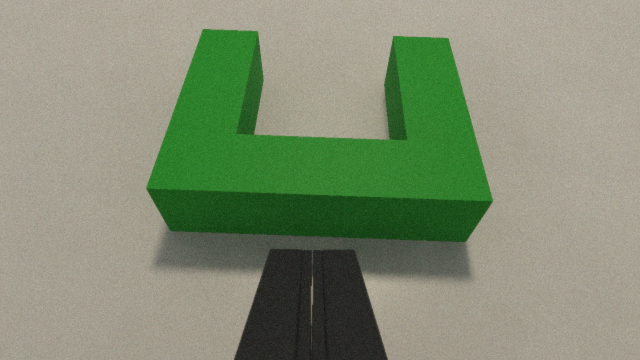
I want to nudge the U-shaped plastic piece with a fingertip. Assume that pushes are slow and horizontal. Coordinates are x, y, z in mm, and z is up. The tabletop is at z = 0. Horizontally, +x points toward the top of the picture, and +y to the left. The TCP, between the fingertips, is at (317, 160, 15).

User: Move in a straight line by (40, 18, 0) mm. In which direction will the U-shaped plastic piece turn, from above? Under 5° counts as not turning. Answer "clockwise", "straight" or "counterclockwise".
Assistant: clockwise
